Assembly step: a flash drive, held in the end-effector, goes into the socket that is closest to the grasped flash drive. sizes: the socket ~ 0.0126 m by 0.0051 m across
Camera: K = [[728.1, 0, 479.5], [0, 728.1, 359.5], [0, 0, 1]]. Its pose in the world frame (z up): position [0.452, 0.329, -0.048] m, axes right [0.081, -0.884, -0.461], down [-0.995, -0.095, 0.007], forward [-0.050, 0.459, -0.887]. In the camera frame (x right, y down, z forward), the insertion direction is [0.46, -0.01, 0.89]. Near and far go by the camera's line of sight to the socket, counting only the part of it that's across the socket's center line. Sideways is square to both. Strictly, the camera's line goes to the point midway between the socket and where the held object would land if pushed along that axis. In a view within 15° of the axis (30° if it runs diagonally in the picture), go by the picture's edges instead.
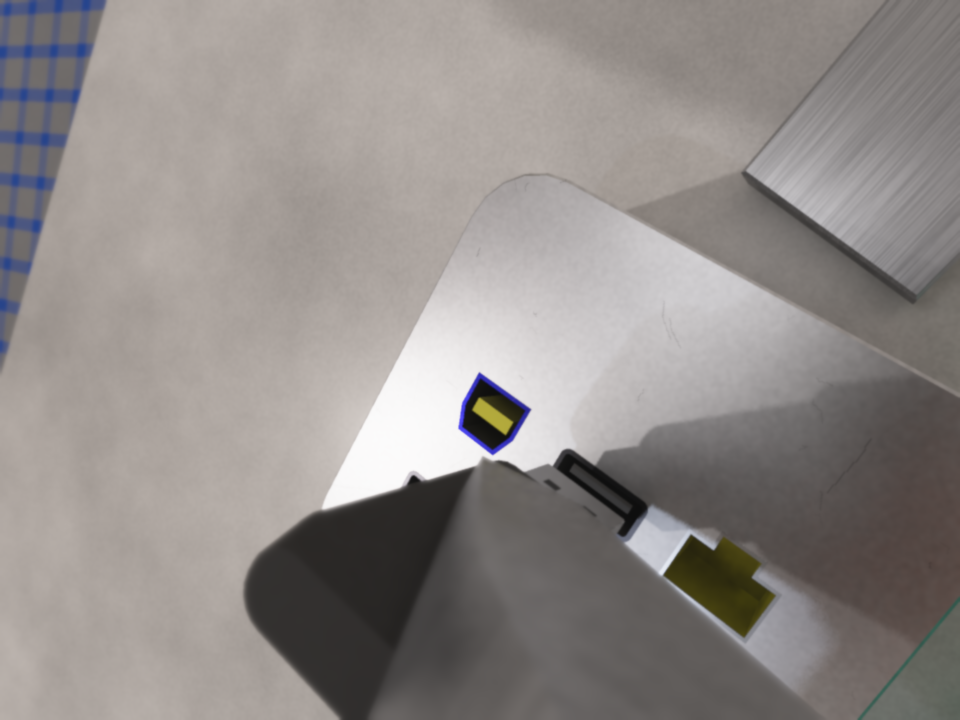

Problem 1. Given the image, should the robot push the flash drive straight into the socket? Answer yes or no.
Yes. It's lined up and straight, so slide it straight in.
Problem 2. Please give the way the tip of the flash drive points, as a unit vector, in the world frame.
[0.00, 0.00, -1.00]
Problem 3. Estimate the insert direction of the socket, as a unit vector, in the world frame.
[0.00, 0.00, -1.00]
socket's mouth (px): (595, 494)
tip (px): (576, 504)
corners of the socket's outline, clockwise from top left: (567, 451), (644, 508), (624, 538), (548, 481)
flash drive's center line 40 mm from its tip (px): (397, 600)
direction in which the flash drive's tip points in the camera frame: [0.46, -0.01, 0.89]
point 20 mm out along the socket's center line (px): (536, 525)
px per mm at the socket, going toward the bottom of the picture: 7.7
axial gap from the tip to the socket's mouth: 7.2 mm
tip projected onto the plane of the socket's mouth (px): (595, 494)
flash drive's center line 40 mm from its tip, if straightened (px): (398, 600)
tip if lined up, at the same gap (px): (576, 504)
